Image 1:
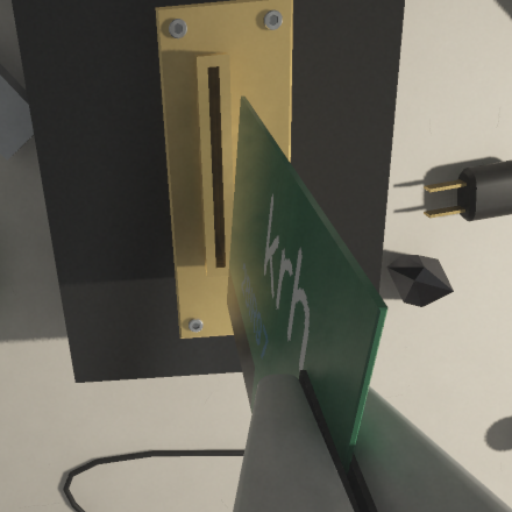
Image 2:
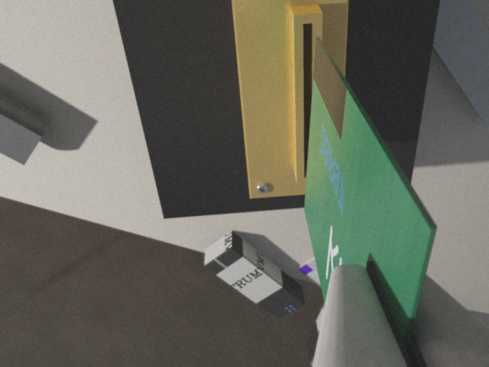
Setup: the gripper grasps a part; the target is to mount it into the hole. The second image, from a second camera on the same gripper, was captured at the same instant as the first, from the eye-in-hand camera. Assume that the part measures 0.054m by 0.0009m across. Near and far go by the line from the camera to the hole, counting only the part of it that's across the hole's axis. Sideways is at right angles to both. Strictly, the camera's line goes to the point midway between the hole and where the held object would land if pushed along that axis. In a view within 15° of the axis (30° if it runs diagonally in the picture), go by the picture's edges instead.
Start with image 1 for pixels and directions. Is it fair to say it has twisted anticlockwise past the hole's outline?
No
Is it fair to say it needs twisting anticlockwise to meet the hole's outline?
Yes
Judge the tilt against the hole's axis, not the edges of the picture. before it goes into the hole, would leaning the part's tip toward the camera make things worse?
yes
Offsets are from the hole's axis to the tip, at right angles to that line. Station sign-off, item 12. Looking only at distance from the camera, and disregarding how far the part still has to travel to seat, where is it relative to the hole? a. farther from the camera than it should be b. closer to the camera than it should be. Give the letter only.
a
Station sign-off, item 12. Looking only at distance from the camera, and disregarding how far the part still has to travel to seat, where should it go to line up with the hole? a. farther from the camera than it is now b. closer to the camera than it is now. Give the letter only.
b
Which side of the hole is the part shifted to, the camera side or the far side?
The far side, 4.1 mm.
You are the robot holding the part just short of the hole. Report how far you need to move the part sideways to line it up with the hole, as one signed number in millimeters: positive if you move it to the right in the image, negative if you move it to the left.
-0.7 mm
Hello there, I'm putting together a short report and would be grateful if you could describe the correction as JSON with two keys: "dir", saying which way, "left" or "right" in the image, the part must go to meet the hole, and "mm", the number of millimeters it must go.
{"dir": "left", "mm": 0.7}
